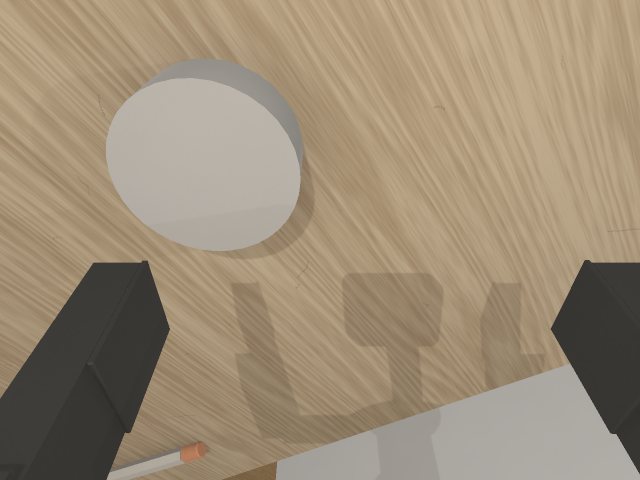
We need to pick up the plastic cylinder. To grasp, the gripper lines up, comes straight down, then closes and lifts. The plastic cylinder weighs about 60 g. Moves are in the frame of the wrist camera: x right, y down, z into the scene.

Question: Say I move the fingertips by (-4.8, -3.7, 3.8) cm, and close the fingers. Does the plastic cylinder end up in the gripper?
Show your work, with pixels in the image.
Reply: Open fingertips: (62, 172) and (358, 171)
Their height above the table: 1.6 cm
Way in: clear.
The fingers overlap it by 0.7 cm from their tips.
Width at the pads: 6.1 cm
Once gripped, the pads press on it head-on.
Weight: about 60 g
Center of mass: (212, 161), 0.2 cm horizontally from the middle of where it's gripped
The pads can hold that.
Answer: Yes

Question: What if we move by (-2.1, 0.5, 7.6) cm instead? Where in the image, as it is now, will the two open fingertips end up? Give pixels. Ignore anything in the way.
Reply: (179, 283) and (412, 283)
